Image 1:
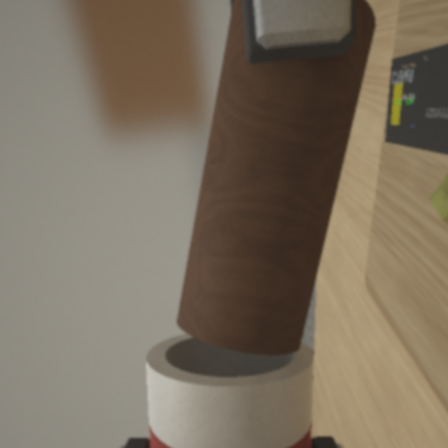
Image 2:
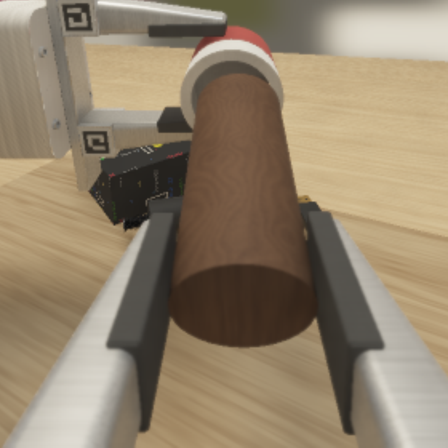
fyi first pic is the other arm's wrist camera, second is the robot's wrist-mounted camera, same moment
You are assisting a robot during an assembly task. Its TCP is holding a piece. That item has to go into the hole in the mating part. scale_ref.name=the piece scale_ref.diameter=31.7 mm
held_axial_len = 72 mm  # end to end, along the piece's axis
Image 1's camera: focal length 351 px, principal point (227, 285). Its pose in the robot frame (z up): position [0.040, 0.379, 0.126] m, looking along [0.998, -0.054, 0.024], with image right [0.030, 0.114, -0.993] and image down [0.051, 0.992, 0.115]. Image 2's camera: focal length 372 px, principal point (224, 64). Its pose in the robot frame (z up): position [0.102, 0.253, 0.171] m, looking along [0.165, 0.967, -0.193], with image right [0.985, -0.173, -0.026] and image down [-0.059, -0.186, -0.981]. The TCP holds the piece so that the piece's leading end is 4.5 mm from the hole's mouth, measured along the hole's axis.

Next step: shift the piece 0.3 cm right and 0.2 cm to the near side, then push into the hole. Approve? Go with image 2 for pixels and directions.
Not yet. That move goes the wrong way. Tilt the piece's tail end 12 degrees to the near side, pivoting on its tip. Move the piece 0.3 cm left and 0.2 cm to the near side. Then guide it straight in.
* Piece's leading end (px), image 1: (238, 330)
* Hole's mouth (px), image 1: (229, 351)
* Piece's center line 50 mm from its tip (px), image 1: (280, 127)
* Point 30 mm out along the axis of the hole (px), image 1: (228, 229)
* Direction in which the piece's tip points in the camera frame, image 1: [-0.19, 0.97, 0.15]
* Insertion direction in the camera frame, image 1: [0.01, 0.99, 0.15]
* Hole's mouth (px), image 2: (231, 99)
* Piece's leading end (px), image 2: (238, 109)
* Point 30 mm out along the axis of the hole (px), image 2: (231, 136)
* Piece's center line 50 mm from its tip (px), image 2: (240, 221)
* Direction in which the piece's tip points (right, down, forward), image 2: [0.02, -0.48, 0.88]
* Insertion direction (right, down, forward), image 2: [0.03, -0.30, 0.95]
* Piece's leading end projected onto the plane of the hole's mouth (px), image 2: (238, 104)
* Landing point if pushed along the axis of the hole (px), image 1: (238, 347)
